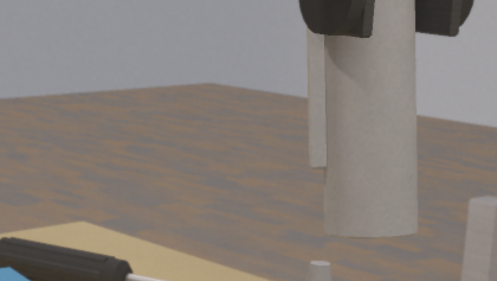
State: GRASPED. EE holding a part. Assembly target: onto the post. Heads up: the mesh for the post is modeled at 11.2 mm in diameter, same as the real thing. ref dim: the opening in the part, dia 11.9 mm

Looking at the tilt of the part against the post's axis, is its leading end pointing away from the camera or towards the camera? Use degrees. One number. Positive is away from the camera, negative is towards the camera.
-6
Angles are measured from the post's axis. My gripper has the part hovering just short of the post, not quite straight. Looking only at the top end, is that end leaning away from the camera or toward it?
Away from the camera.
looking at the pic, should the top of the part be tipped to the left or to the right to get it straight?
right
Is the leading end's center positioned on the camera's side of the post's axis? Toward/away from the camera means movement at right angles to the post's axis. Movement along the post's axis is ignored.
no
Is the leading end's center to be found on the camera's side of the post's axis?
no
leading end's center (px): (370, 233)
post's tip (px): (320, 263)
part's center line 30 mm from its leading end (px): (368, 60)
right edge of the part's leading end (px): (417, 232)
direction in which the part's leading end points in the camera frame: [0.04, 1.00, 0.09]
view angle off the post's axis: 75°
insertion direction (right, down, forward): [-0.02, 0.98, 0.22]
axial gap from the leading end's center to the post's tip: 5.2 mm
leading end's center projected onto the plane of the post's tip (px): (368, 262)
